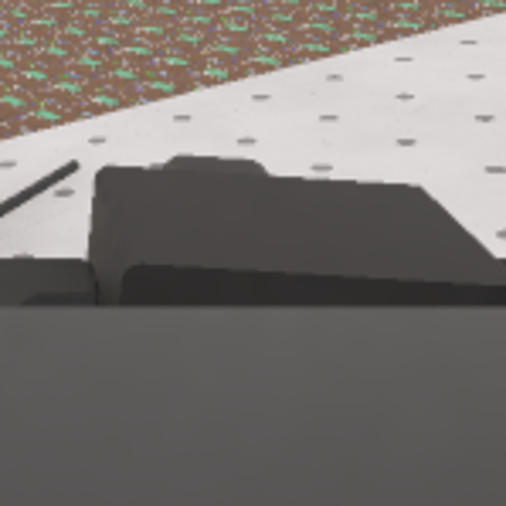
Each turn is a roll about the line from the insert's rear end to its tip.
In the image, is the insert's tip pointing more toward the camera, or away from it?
Away
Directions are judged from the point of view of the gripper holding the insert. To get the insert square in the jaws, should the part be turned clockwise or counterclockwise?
Counterclockwise
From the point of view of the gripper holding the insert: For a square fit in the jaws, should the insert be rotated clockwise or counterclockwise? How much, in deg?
Counterclockwise, 4.2°
